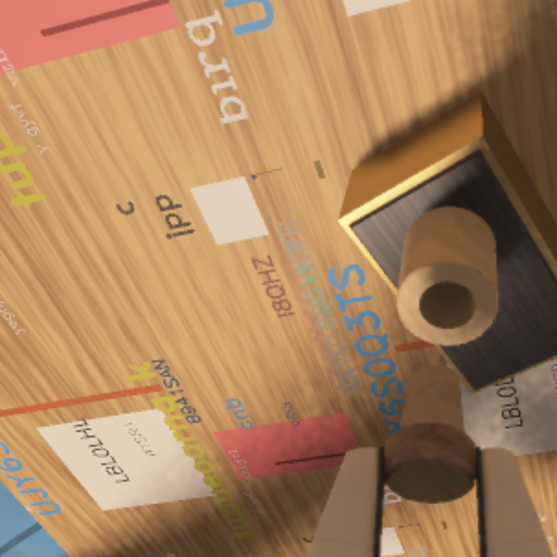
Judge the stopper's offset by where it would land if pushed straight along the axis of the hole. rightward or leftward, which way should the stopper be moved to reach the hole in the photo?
rightward
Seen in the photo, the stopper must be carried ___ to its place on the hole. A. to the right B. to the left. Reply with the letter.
A
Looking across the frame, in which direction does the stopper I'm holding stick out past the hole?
To the left.
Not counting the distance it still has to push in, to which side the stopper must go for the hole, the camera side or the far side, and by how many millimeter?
To the camera side, 2.3 mm.
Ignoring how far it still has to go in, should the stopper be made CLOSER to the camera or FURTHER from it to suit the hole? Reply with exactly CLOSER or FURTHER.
CLOSER
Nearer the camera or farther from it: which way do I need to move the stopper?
Nearer the camera.
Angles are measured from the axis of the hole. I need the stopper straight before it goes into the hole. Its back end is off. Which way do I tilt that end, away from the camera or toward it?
Toward the camera.
